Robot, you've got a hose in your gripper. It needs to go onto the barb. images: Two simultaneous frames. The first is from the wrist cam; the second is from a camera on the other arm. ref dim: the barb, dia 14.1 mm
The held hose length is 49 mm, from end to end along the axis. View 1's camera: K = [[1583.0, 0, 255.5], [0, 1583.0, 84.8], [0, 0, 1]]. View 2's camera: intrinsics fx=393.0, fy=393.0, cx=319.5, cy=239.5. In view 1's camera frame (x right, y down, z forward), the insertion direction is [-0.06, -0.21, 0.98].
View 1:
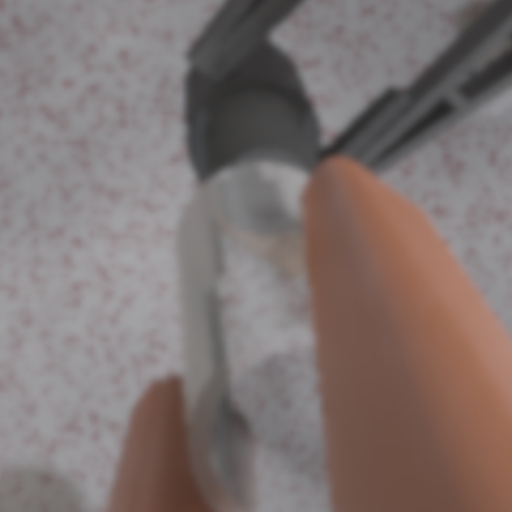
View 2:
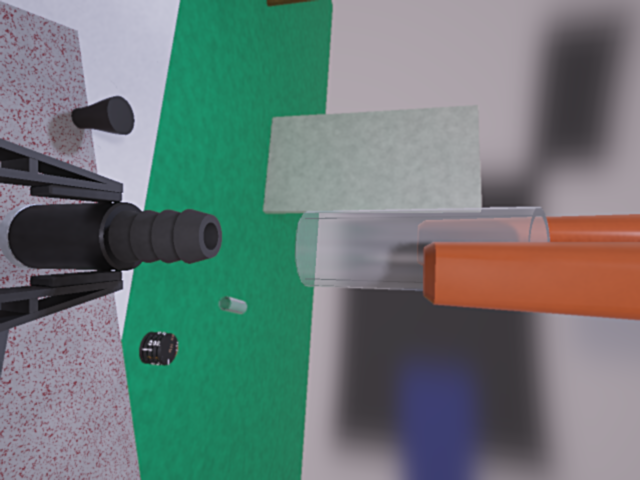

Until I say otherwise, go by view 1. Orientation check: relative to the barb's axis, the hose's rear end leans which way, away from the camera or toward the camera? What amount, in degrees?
toward, 1 deg

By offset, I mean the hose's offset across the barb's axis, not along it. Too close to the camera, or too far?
Too close.

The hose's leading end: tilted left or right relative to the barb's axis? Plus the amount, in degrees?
left, 1 deg
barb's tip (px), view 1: [267, 193]
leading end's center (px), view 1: [259, 244]
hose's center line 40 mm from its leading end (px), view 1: [296, 392]
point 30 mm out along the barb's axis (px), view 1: [288, 273]
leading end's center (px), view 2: [307, 248]
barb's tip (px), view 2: [211, 236]
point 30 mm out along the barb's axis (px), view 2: [325, 235]
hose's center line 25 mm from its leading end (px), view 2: [415, 249]
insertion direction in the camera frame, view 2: [-0.96, 0.00, 0.27]
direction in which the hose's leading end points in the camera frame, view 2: [-0.96, 0.00, 0.28]
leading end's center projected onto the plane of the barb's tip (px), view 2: [212, 248]
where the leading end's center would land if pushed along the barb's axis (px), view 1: [246, 179]
